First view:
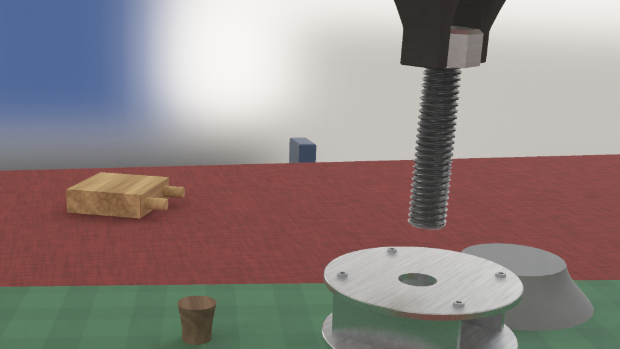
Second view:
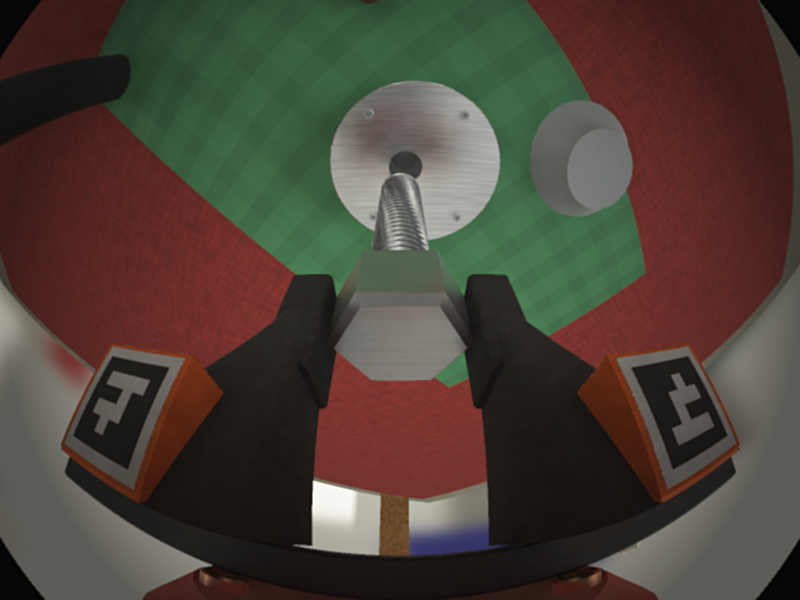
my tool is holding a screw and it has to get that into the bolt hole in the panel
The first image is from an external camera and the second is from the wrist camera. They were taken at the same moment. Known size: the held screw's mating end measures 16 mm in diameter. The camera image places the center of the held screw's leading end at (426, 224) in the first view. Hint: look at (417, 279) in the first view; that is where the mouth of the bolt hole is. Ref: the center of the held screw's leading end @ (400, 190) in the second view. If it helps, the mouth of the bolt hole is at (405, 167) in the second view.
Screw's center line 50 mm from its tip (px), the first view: (438, 104)
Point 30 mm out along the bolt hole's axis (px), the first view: (421, 211)
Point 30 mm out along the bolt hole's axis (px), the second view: (406, 184)
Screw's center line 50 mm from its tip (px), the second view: (400, 256)
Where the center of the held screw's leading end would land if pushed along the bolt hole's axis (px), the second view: (400, 174)
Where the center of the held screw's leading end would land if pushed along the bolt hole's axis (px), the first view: (422, 283)

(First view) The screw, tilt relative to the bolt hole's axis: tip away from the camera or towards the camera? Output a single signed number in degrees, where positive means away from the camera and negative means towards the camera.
1

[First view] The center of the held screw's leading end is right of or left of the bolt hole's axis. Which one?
Right

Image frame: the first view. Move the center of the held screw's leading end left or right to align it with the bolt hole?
Left

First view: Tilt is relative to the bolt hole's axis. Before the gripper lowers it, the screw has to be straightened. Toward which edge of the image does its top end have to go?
Left

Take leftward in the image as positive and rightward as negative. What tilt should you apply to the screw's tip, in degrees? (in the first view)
-2°

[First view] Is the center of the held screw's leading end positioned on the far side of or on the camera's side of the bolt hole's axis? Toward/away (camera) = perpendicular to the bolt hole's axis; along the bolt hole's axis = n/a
Camera's side

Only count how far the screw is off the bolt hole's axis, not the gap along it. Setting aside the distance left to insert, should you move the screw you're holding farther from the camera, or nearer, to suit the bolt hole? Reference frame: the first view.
Farther

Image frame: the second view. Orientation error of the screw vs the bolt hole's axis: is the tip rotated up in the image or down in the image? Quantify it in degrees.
Up, 2 deg
